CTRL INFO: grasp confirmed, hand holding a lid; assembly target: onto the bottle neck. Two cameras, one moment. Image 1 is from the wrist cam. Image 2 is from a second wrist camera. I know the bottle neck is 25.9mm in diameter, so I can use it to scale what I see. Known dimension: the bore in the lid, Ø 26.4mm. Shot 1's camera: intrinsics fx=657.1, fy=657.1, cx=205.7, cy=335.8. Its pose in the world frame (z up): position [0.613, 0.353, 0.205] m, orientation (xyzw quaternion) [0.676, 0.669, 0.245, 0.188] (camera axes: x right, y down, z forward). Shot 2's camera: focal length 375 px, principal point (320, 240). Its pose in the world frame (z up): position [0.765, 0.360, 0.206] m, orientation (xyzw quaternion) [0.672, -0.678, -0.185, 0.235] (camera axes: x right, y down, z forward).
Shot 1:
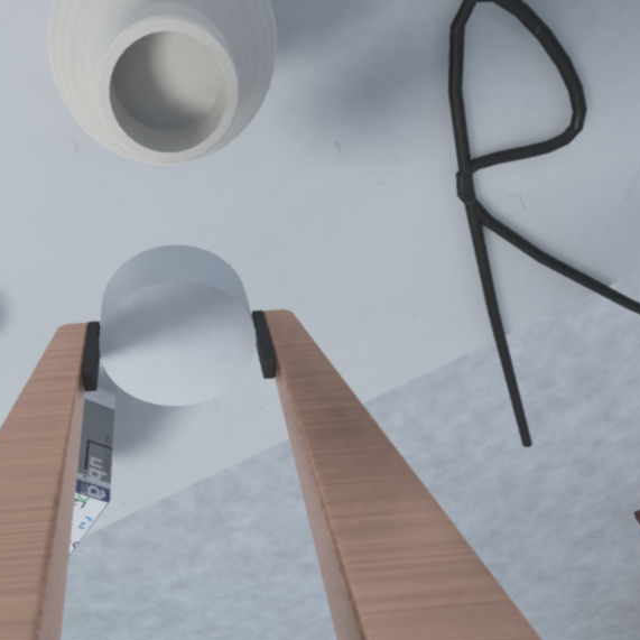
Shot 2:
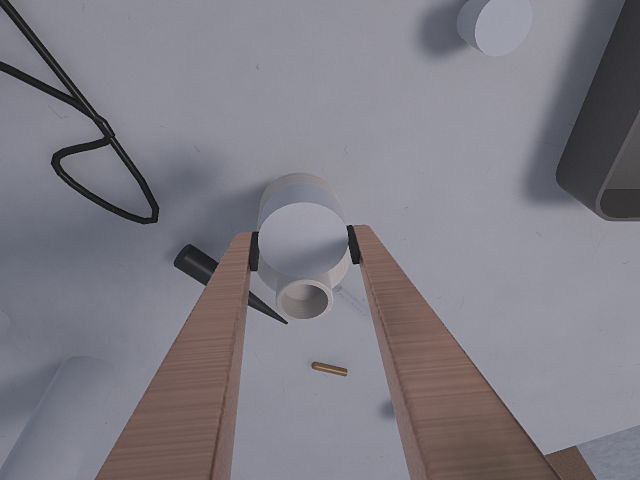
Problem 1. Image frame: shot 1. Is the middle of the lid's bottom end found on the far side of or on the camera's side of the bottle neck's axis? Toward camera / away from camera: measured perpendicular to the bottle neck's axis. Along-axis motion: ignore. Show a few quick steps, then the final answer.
Shot 1: leading end at (174, 308), bottle neck at (168, 95)
Shot 2: leading end at (302, 221), bottle neck at (304, 302)
Let g be the gap along the axis, d the offset away from shot 1's camera, and s the offset to the right in shot 1
s ≈ -2.5 mm
In shot 1 it looks 42.9 mm out along the axis: 0.27 g + 0.96 d + 0.04 s = 42.9
In shot 2 it looks -29.9 mm out along the axis: 0.7 g - 0.72 d + 0.03 s = -29.9
Solving: g = 2.7 mm, d = 44.0 mm
Final answer: far side
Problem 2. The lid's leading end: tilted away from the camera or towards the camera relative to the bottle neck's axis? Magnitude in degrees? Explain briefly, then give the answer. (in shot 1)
If it were straight, the lid would be seen about 33° from end-on
It's seen about 34° from end-on
Its tail end leans 34 - 33 = 1° away from the camera, so its leading end points towards the camera
Final answer: 1° towards
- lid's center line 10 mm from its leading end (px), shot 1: (177, 335)
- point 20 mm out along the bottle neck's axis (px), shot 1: (173, 131)
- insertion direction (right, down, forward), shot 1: [-0.08, -0.58, 0.81]
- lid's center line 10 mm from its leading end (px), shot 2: (303, 236)
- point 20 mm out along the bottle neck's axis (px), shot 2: (306, 337)
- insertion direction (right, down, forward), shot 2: [-0.07, -0.57, 0.82]
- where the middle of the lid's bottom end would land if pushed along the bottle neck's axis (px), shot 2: (302, 218)
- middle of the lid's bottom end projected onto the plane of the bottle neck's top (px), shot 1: (174, 302)
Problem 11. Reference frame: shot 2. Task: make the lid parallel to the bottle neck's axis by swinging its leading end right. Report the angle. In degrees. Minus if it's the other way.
0
